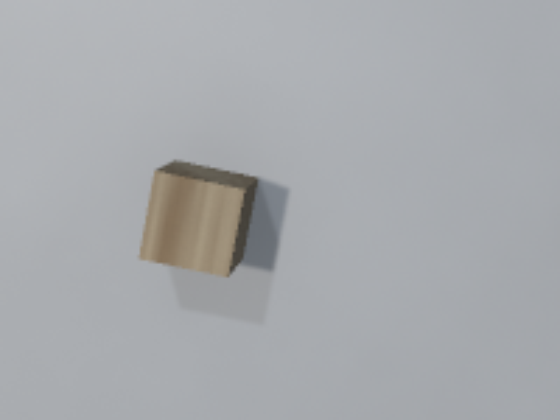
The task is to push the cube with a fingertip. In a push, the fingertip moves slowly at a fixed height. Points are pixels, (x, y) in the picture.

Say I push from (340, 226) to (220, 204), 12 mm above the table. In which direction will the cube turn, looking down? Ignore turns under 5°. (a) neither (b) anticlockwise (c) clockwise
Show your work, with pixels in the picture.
In the picture, it goes mostly left.
The center of mass is at (200, 216).
The push's line passes above the center of mass.
Pushing left, above the center of mass, turns it counterclockwise.
Answer: b
